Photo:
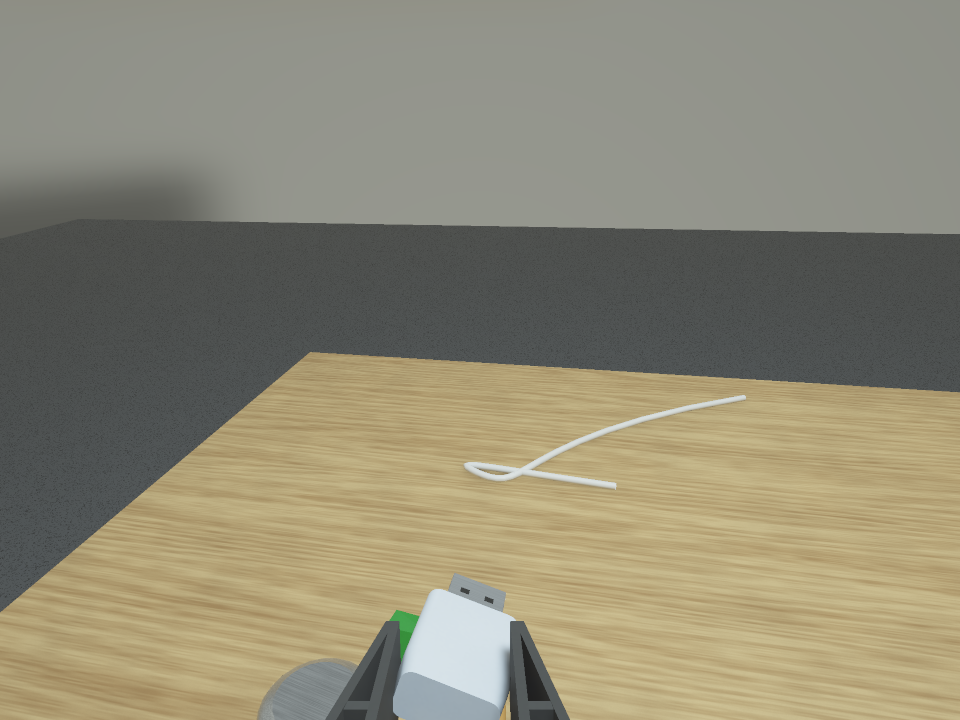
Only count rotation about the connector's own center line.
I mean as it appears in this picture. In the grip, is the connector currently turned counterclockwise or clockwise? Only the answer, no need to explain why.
clockwise
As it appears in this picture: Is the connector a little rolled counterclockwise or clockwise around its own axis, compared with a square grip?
clockwise
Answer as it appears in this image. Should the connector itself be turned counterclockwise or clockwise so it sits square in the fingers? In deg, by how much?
19° counterclockwise
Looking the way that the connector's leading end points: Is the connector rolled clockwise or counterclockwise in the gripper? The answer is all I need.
clockwise
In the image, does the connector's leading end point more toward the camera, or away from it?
away
